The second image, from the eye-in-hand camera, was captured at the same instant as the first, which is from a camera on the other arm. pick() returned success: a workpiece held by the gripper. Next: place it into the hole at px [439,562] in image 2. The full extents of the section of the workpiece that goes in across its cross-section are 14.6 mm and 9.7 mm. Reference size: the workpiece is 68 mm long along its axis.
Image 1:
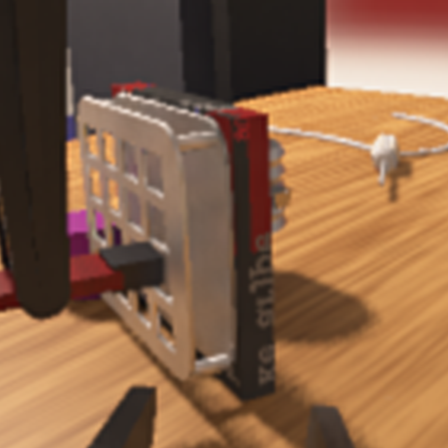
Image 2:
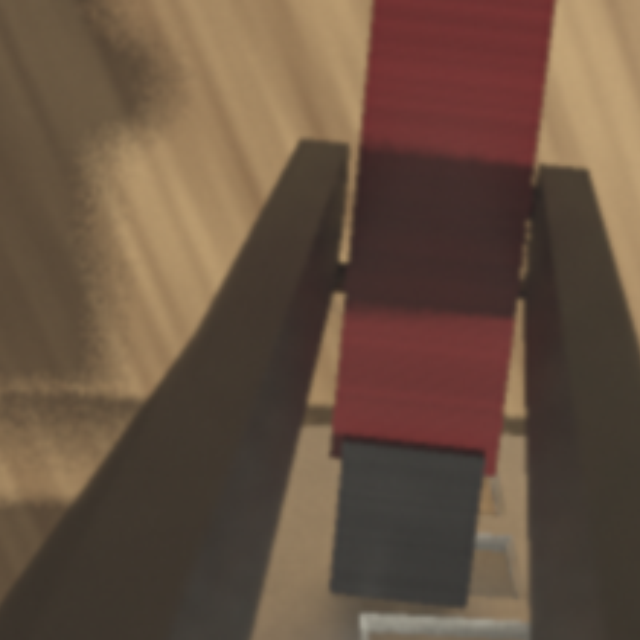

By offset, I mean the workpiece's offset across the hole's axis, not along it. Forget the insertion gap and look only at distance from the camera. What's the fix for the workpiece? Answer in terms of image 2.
Move it away from the camera.

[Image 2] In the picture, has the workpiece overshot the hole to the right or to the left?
It has overshot to the left.

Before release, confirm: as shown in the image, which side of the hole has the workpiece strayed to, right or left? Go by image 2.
Left

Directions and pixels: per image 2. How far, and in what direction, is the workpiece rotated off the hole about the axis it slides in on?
6 degrees clockwise
